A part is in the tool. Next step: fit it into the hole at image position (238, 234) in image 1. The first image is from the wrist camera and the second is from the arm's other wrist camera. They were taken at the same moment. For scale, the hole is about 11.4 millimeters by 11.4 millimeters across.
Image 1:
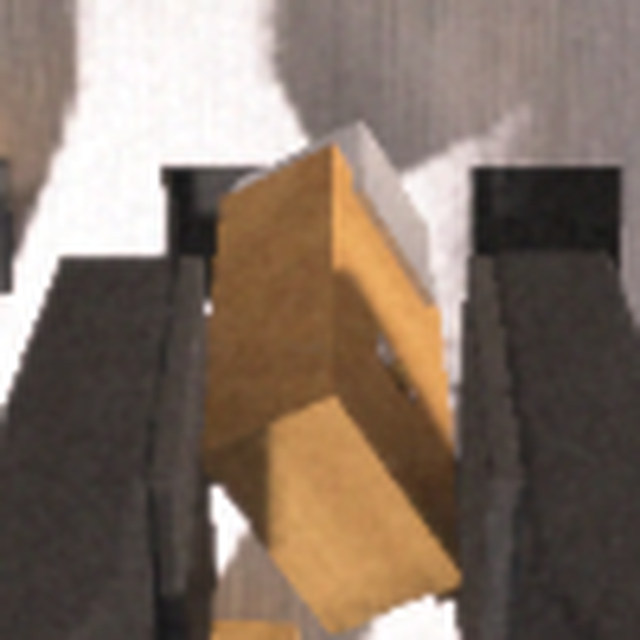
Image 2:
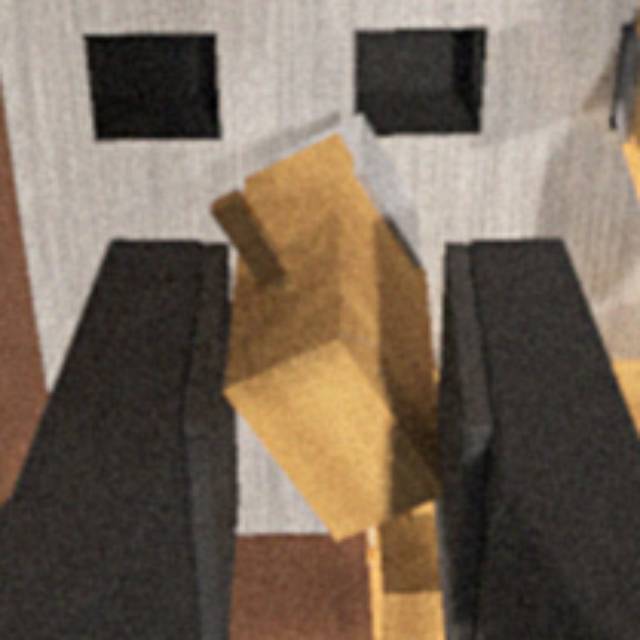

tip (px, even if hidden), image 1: (333, 201)
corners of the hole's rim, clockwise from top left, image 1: (160, 161), (314, 164), (314, 305), (164, 301)
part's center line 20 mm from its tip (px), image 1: (333, 363)
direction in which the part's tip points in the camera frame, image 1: [0.01, -0.34, 0.94]
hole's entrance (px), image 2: (419, 83)
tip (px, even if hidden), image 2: (337, 182)
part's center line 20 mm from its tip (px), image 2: (337, 314)
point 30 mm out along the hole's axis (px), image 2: (454, 319)
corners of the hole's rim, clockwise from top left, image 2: (354, 29), (488, 26), (481, 134), (353, 137)
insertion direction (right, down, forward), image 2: [-0.03, -0.48, 0.88]
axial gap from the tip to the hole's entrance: 6.7 mm
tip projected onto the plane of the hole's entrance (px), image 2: (334, 135)
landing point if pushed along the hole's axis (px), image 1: (336, 168)

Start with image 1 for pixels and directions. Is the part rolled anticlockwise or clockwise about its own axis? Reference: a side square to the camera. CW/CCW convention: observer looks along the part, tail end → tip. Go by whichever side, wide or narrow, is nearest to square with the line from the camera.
anticlockwise

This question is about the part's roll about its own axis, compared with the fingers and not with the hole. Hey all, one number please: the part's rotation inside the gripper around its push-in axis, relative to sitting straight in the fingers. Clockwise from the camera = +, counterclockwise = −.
-29°

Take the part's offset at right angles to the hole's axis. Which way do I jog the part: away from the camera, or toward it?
away

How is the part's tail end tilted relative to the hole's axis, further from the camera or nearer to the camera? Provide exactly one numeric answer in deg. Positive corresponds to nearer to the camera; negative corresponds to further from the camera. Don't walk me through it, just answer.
-8

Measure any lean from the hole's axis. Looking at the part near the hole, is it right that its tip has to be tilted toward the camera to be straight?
No

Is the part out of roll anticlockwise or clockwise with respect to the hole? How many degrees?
29 degrees anticlockwise

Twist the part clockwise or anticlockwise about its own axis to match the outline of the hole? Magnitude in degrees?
29 degrees clockwise

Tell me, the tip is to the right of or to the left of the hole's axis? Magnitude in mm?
6.4 mm right

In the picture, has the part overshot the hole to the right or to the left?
It has overshot to the right.

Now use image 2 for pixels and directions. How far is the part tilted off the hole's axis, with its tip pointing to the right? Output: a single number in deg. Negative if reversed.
1
